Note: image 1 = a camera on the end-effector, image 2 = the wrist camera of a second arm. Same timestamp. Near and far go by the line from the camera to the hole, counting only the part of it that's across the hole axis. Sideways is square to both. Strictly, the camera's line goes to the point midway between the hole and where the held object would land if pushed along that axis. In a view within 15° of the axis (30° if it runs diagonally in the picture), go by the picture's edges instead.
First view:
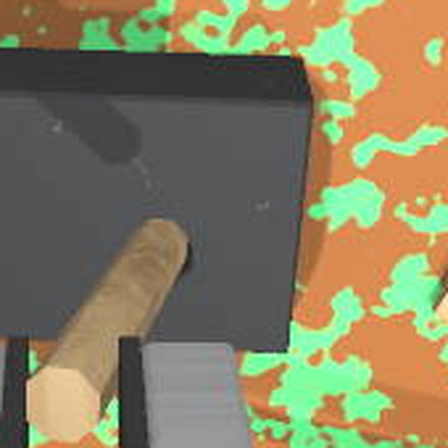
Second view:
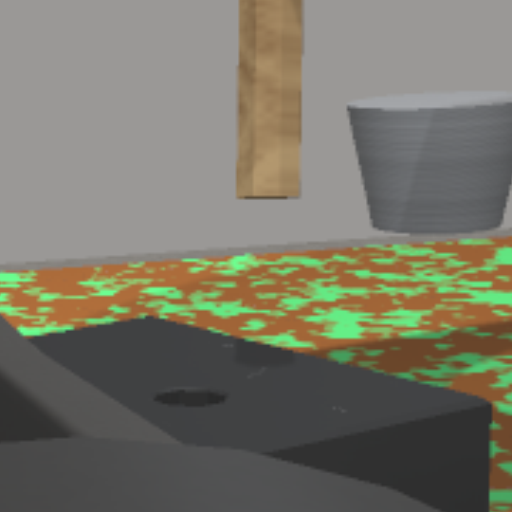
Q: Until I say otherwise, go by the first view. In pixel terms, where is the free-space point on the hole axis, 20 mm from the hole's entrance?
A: [161, 309]

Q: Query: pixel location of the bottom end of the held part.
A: [160, 245]

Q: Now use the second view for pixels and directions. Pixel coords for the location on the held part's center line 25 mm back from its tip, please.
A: [270, 15]

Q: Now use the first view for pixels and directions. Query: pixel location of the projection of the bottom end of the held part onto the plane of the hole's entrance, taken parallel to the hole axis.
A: [165, 182]

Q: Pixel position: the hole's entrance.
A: [164, 257]

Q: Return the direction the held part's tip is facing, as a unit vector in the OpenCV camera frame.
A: [0.23, -0.31, 0.92]

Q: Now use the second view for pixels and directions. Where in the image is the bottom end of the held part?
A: [268, 197]

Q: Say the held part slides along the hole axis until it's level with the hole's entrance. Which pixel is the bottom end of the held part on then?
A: [268, 379]

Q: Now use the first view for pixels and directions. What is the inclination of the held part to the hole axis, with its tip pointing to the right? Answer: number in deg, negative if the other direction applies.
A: 8.0

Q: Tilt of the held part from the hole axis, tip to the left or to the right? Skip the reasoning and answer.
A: right

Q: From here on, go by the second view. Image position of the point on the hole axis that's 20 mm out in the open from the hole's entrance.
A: [187, 253]

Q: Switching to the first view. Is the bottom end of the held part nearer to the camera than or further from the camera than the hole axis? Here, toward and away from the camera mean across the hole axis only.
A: nearer

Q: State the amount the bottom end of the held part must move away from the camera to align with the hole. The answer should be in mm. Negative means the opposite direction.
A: 13.9

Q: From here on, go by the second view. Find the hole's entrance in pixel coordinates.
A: [189, 396]

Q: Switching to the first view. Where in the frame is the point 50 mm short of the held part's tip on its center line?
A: [86, 364]

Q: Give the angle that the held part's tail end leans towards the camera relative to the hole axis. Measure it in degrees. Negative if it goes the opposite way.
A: 8.1

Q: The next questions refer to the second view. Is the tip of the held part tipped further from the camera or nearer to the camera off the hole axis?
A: nearer

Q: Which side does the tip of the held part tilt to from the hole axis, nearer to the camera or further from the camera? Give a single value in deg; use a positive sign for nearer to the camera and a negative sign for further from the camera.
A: 11.3

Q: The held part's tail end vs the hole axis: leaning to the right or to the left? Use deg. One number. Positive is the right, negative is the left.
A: 1.2
